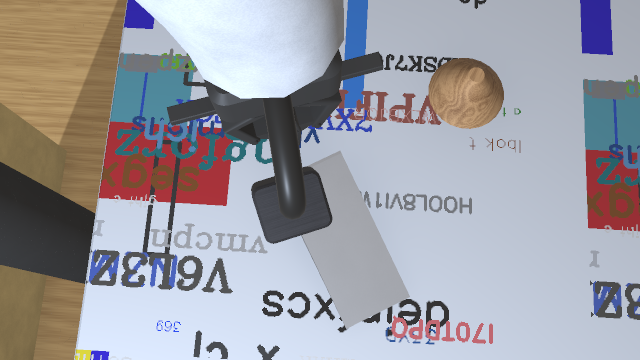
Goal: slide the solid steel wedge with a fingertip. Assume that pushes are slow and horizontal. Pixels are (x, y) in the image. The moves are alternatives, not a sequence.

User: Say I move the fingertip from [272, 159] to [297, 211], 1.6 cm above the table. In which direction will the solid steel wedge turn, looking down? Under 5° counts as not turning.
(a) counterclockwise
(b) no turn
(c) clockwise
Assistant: a

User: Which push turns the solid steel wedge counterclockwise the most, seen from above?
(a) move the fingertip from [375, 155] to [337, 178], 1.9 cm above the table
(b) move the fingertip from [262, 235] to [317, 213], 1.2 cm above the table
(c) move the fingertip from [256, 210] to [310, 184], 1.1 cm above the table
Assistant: (a)

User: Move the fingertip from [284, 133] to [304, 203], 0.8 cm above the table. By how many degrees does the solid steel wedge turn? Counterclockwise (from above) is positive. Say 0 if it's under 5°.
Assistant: 7

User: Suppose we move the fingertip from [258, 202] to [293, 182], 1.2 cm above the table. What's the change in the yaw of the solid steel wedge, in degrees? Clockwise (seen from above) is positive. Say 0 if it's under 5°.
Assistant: 17

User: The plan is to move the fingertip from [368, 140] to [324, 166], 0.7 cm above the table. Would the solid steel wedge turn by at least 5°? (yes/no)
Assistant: yes
